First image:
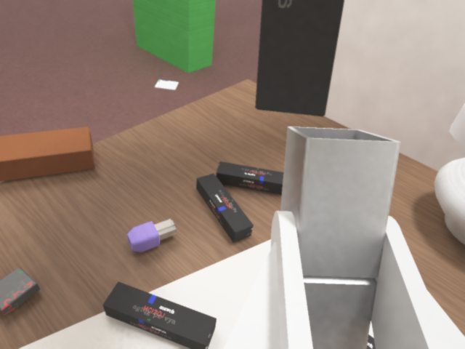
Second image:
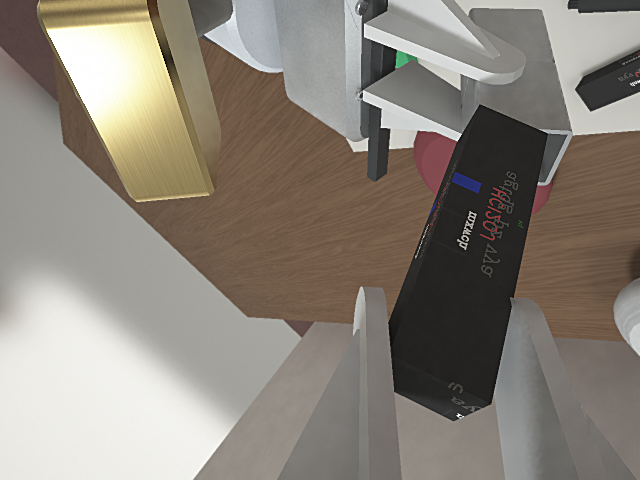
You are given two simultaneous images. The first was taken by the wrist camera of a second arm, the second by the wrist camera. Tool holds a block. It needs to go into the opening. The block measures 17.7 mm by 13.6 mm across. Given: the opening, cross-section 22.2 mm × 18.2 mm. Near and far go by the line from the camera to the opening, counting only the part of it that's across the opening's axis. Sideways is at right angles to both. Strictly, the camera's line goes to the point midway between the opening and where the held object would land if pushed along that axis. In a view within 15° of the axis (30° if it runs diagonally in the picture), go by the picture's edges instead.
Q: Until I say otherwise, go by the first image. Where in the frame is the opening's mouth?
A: (336, 133)
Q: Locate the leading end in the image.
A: (293, 101)
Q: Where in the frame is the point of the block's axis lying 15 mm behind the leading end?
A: (302, 27)
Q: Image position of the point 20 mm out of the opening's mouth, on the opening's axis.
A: (347, 47)
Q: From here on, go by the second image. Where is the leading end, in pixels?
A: (500, 137)
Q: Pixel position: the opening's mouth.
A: (514, 157)
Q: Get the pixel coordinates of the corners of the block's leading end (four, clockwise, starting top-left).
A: (481, 105), (545, 132), (517, 167), (459, 141)
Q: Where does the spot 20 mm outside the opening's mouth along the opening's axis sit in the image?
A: (521, 210)
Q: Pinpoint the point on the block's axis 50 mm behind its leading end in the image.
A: (452, 295)
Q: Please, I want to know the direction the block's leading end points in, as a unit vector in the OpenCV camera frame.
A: [0.40, -0.74, 0.54]
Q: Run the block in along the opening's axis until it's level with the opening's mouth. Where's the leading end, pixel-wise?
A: (498, 119)
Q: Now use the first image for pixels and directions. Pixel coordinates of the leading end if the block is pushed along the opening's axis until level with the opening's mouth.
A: (290, 134)
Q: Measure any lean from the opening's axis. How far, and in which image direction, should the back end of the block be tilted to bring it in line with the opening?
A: 3° to the left
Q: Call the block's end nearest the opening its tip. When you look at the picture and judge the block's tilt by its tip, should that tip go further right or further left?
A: The tip should go further right.
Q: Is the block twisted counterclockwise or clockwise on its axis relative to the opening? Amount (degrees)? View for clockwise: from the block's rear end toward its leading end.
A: clockwise, 14°
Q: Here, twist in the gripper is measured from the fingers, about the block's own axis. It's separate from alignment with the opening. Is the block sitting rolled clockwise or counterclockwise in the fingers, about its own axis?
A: clockwise
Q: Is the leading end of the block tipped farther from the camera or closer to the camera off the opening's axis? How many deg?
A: farther, 14°
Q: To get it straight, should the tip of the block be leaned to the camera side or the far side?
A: Lean it 14° to the camera side.
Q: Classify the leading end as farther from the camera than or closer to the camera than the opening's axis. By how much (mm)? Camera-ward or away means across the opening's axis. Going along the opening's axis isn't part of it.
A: closer, 10.5 mm
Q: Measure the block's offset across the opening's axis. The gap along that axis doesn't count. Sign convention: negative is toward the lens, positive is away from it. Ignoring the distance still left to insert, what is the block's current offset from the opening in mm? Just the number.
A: -10.5
